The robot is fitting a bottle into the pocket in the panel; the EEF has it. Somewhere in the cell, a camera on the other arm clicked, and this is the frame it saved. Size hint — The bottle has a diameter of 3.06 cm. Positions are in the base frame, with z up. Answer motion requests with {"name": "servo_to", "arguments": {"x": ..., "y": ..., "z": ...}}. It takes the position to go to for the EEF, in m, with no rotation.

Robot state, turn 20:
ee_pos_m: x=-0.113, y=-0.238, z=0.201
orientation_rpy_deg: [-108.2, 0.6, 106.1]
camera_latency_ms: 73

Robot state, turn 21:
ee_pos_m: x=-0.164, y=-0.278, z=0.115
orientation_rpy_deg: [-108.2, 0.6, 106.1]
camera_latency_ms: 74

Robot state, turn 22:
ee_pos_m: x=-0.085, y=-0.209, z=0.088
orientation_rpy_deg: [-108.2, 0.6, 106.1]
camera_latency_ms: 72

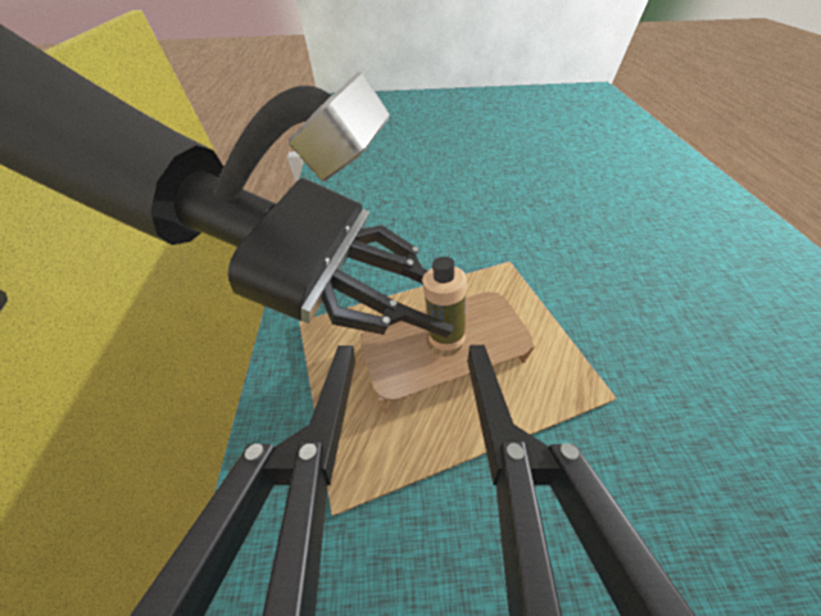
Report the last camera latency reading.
72 ms
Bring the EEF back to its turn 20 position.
{"name": "servo_to", "arguments": {"x": -0.113, "y": -0.238, "z": 0.201}}
